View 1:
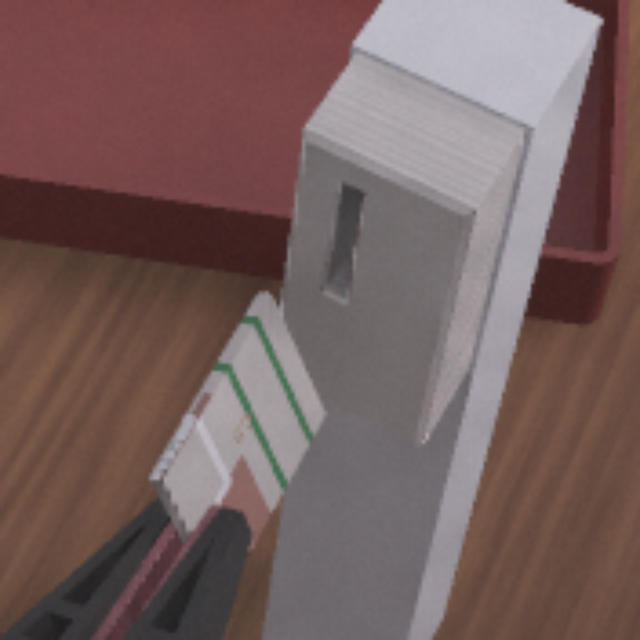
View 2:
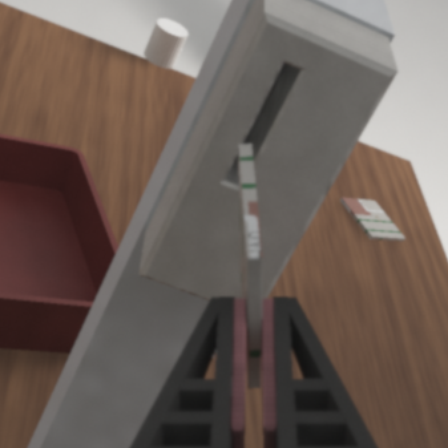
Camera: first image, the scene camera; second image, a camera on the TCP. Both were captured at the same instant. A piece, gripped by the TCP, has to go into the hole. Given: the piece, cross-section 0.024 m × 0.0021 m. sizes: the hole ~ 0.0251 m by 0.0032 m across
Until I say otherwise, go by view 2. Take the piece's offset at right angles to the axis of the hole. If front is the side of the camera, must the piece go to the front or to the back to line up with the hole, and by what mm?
To the front, 7.5 mm.

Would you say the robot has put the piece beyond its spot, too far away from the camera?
Yes

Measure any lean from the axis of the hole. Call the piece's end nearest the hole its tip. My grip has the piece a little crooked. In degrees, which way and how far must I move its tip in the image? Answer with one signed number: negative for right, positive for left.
-3°

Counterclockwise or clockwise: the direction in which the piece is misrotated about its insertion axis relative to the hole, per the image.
counterclockwise

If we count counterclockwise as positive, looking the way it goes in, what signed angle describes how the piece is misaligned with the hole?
25°

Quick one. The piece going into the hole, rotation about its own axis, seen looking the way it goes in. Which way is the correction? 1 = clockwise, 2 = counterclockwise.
1

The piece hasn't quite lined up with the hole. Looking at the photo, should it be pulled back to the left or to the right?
It should be pulled back to the right.
